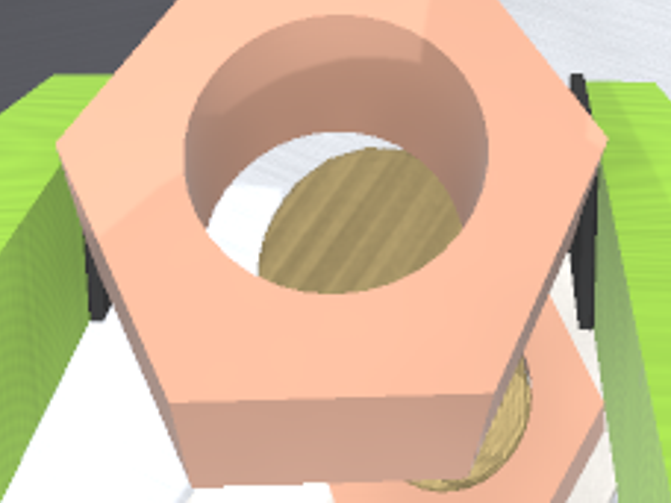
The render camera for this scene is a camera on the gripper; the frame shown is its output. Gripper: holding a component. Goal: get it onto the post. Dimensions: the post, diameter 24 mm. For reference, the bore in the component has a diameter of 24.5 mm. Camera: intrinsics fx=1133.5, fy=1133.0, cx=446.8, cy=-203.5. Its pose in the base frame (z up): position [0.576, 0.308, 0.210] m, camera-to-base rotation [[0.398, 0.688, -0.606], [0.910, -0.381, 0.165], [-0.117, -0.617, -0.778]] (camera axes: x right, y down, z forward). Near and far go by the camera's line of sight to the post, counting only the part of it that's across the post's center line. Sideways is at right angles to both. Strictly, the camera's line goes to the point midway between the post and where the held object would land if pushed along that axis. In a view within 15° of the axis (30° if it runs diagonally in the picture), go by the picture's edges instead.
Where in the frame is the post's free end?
(370, 259)

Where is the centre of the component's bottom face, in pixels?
(335, 251)

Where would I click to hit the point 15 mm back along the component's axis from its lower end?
(337, 173)

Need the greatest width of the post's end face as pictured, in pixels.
234 px

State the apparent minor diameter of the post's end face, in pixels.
212 px

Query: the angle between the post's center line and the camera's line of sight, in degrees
19°

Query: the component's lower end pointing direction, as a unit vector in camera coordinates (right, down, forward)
[-0.08, 0.71, 0.70]

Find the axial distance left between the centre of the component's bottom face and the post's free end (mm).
7 mm

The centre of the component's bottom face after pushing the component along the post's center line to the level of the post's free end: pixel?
(348, 272)

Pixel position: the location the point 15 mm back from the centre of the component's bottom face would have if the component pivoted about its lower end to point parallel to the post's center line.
(300, 195)

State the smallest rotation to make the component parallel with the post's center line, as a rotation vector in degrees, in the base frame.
[13, 2, 0]

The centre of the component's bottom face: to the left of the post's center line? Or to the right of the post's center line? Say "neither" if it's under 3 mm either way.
neither

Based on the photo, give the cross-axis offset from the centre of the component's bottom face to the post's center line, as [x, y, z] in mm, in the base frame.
[-0.3, 2.4, 0.0]

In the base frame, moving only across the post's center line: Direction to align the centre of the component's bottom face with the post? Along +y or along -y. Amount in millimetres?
+y, 2 mm

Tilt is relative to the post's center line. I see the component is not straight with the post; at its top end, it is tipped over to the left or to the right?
It is tipped to the right.

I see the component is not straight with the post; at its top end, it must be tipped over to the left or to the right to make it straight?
It must be tipped to the left.

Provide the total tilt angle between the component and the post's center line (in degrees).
13°
